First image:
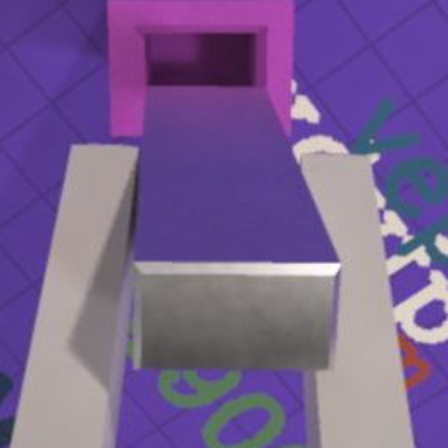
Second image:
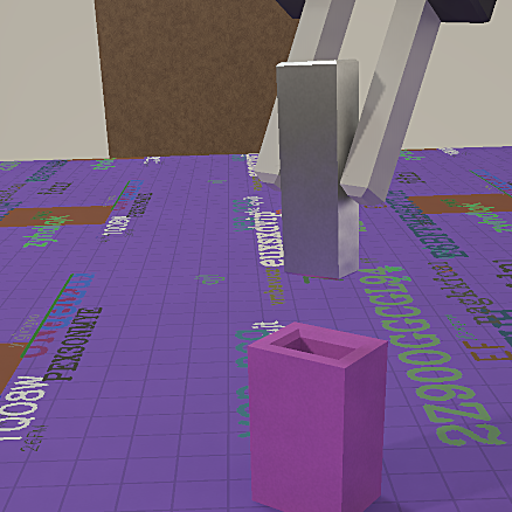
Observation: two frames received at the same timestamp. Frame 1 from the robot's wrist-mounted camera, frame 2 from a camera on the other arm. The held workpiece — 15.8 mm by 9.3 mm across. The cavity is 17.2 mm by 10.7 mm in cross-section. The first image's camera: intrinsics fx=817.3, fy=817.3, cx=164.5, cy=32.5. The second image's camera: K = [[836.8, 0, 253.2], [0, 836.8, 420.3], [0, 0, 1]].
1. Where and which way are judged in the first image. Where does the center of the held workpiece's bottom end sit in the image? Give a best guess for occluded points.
(204, 118)
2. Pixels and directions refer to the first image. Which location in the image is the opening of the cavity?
(200, 69)
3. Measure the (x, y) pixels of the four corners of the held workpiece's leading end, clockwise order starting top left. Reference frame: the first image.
(150, 89), (260, 90), (258, 147), (149, 146)
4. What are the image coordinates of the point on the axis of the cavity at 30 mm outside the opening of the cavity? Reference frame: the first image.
(201, 134)
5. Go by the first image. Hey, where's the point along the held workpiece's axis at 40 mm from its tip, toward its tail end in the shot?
(228, 269)
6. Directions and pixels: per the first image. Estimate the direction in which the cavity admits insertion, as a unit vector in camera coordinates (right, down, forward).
[0.04, -0.22, 0.98]
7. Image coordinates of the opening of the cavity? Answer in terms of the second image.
(317, 343)
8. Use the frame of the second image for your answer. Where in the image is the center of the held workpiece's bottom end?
(321, 273)
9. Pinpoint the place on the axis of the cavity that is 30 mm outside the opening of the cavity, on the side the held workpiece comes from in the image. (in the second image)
(318, 224)
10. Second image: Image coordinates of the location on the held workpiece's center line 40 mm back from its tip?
(317, 99)
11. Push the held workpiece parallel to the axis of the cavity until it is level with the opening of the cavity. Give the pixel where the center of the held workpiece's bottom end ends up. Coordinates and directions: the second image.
(320, 340)
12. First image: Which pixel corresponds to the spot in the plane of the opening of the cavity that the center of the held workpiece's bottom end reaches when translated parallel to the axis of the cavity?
(203, 82)
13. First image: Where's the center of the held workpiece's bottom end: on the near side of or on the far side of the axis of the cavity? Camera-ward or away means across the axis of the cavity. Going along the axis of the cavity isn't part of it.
far side
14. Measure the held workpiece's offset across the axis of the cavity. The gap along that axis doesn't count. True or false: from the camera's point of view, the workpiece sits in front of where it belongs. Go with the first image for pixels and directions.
False
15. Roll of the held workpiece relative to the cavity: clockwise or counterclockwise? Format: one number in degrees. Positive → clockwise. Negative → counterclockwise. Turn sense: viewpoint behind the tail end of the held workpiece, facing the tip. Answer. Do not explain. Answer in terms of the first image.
1
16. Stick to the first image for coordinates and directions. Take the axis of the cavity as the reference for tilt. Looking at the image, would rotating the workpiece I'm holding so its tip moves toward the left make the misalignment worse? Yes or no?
Yes
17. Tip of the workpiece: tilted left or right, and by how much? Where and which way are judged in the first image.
Left by 2°
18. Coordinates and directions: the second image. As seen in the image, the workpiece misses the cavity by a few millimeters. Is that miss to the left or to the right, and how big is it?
To the right, 1 mm
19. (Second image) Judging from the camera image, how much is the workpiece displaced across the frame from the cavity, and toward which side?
1 mm toward the right
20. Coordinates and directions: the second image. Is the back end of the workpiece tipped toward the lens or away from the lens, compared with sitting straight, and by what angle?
Away from the lens, 2°
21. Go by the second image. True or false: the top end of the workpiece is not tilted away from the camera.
False
